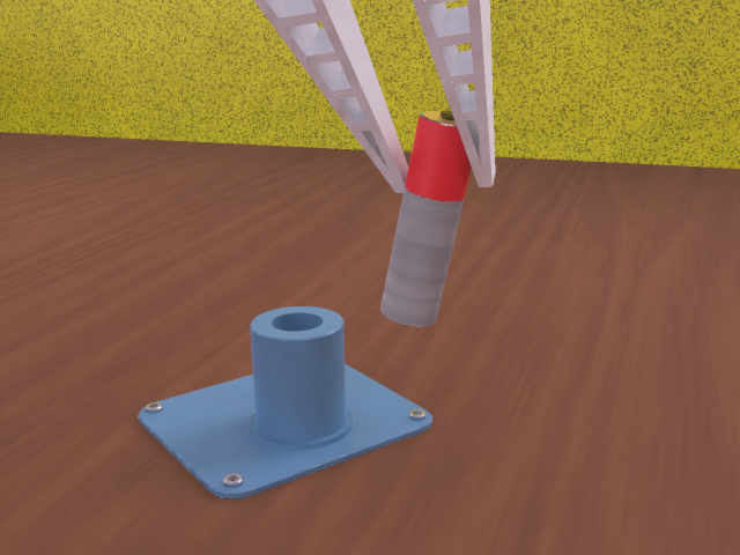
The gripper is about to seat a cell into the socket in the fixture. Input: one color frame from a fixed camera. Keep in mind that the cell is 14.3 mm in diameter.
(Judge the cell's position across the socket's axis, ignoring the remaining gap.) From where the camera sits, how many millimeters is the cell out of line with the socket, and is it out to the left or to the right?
29.5 mm, to the right

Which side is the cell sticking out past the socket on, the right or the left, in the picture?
right

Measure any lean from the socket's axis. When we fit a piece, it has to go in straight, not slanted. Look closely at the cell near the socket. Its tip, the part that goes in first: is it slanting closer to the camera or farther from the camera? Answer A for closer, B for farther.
B

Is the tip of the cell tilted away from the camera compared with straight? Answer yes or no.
yes

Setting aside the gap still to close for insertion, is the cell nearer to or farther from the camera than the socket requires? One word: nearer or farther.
nearer

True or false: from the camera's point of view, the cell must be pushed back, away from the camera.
True

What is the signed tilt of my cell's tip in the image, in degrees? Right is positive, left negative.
-10.8°
